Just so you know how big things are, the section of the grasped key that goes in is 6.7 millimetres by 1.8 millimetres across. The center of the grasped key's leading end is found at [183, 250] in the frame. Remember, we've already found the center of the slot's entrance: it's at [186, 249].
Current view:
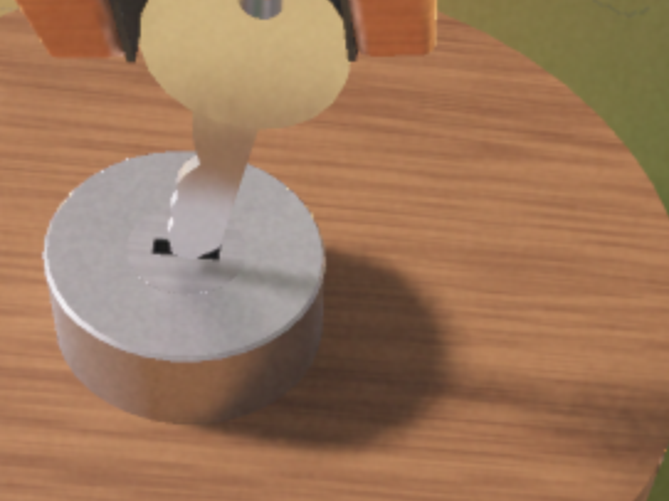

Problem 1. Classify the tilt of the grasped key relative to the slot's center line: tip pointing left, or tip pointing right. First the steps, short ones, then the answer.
Tip at [183, 250]
30 mm back along its center line: [247, 38]
If it were straight, that would be at [168, 22]
The difference has a component of 77.8 px right
At about 11.27 px/mm, that's 77.8 / 11.27 = 6.9 mm
Its rear end leans asin(6.9 / 30) = 13° that way, so its tip points left
=> Left
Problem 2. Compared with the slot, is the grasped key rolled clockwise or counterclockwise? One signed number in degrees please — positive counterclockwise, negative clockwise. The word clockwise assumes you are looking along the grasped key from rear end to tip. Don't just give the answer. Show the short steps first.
Across its tip, its midline runs from [174, 248] to [192, 253]
Matched to the slot, that would run from [174, 248] to [192, 253]
So it's rolled about 0°
=> 0
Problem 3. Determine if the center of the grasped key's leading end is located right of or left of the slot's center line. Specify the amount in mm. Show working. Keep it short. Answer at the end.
Tip at [183, 250], slot at [186, 249]
Gap along the axis ≈ 1.8 mm
Pushed straight in, it lands at [184, 262]
Its miss has a component of 3.2 px left
Scale that way ≈ 9.44 px/mm
Offset = 3.2 / 9.44 = 0.3 mm
=> Left, 0.3 mm
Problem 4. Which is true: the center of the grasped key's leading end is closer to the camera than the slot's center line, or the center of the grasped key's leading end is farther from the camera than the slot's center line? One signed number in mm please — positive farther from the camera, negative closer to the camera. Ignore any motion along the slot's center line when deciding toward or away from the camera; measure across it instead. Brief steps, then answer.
Tip at [183, 250], slot at [186, 249]
Gap along the axis ≈ 1.8 mm
Pushed straight in, it lands at [184, 262]
Its miss has a component of 13.1 px closer to the camera
Scale that way ≈ 7.05 px/mm
Offset = 13.1 / 7.05 = 1.9 mm
=> -1.9
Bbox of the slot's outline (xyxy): [151, 237, 221, 260]
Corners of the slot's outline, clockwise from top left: [154, 237], [221, 244], [219, 260], [151, 254]
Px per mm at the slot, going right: 9.4
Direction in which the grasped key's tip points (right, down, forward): [-0.37, 0.47, 0.80]
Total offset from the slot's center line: 1.9 mm
